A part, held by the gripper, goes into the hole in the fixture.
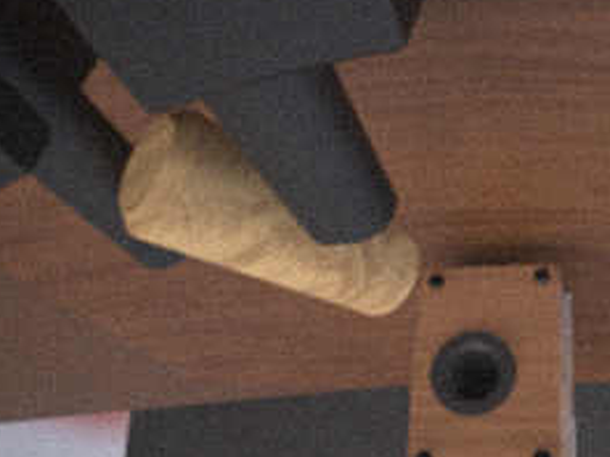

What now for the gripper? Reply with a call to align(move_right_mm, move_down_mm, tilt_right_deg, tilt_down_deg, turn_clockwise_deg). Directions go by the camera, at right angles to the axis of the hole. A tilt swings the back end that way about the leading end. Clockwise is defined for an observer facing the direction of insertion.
align(2.0, -3.8, 14, -12, 0)
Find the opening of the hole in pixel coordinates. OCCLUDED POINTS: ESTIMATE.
[472, 372]
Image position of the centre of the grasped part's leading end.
[387, 274]
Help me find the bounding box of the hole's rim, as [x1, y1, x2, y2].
[446, 347, 498, 397]
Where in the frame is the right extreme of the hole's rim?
[498, 371]
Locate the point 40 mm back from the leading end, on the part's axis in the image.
[206, 191]
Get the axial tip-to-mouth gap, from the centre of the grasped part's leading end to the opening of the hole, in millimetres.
65 mm
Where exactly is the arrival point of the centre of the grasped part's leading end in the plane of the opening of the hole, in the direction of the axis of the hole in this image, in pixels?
[464, 384]
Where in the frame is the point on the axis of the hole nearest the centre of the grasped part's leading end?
[401, 255]
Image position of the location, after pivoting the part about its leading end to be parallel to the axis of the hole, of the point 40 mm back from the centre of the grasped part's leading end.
[284, 114]
